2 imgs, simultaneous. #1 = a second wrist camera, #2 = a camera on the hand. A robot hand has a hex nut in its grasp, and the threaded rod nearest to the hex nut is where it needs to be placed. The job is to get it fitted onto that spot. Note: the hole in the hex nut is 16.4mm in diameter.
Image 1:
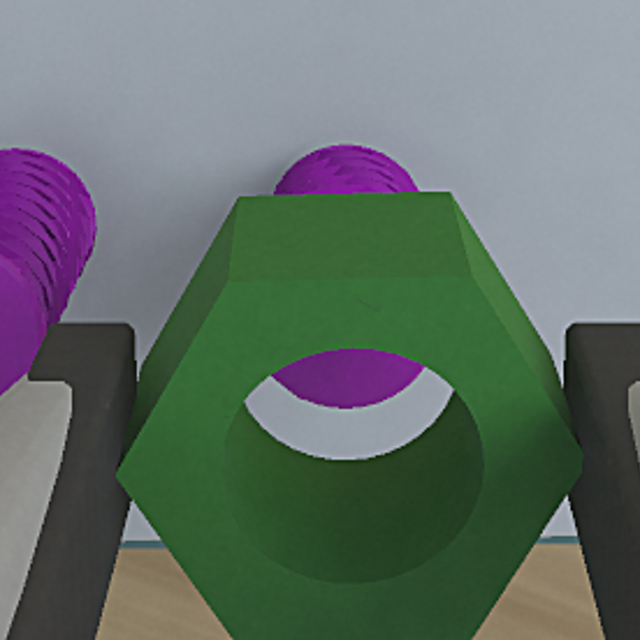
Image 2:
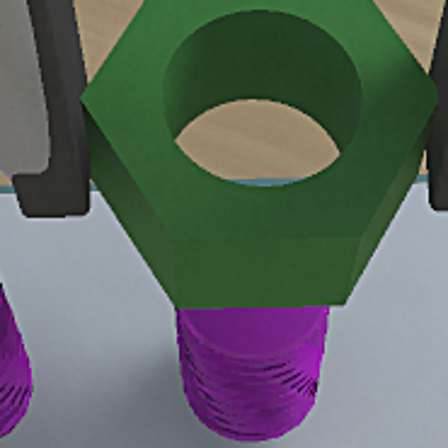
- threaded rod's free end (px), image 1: (345, 326)
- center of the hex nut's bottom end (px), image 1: (347, 358)
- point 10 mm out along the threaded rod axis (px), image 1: (344, 386)
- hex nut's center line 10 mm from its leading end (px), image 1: (351, 435)
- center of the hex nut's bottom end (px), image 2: (255, 178)
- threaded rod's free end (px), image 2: (252, 286)
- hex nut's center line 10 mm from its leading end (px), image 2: (260, 119)
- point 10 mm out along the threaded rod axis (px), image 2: (253, 237)
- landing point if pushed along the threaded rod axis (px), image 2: (253, 249)
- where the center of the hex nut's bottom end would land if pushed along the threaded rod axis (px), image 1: (347, 279)
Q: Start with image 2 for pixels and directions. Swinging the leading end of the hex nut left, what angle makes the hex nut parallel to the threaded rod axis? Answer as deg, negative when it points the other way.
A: -2
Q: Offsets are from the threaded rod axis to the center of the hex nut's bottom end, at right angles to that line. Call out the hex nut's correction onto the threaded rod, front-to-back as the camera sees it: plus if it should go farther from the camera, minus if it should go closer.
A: -4 mm
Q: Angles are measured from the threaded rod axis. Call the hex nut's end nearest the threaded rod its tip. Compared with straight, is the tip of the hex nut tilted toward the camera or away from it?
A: The tip is tilted 2° away from the camera.
